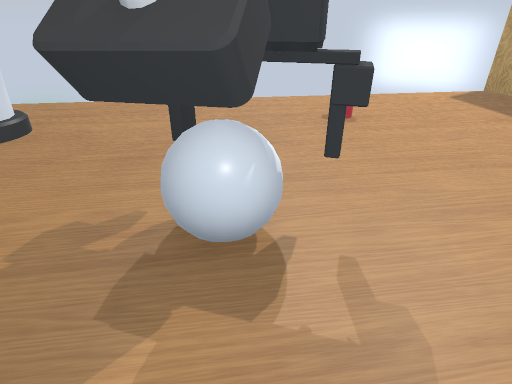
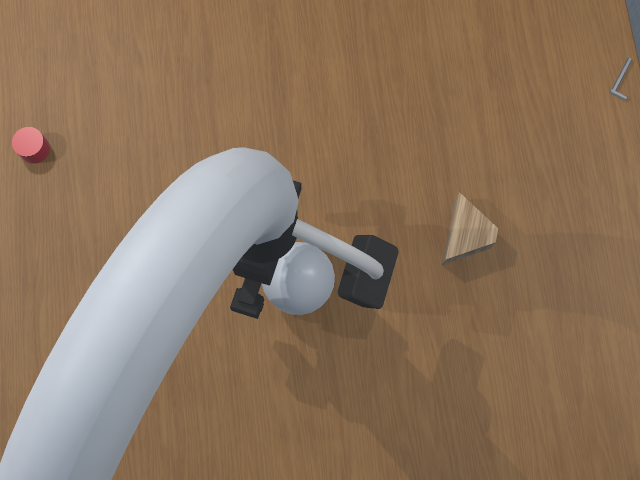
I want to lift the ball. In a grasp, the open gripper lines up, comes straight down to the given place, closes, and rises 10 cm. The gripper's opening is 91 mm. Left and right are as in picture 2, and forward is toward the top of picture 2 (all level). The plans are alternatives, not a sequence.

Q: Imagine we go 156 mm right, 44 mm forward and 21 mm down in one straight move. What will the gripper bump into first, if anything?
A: The ball

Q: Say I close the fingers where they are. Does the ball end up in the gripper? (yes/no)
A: no
